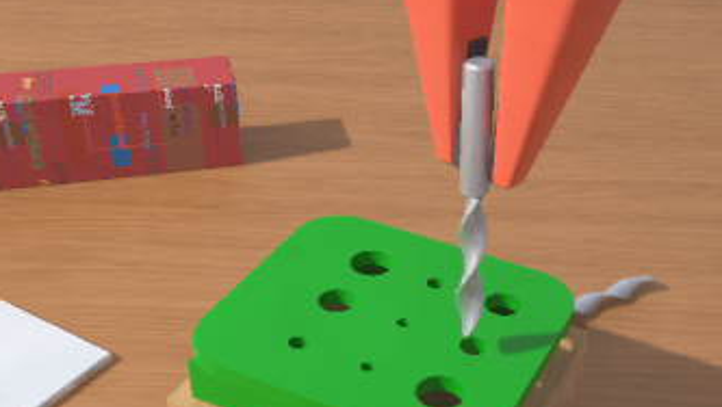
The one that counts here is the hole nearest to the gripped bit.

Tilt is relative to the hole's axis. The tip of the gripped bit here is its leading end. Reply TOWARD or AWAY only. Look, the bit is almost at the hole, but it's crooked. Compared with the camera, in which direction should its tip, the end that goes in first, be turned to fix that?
AWAY
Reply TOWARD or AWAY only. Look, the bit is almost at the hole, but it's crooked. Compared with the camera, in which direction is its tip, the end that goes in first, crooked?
TOWARD
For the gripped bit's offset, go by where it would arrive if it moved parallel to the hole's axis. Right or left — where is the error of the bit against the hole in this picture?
Left
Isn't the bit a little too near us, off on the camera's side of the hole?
Yes
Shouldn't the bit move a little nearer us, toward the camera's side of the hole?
No
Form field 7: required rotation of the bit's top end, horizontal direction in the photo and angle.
Right, 2°
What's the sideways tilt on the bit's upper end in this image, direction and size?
Left, 2°
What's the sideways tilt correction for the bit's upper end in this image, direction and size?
Right, 2°
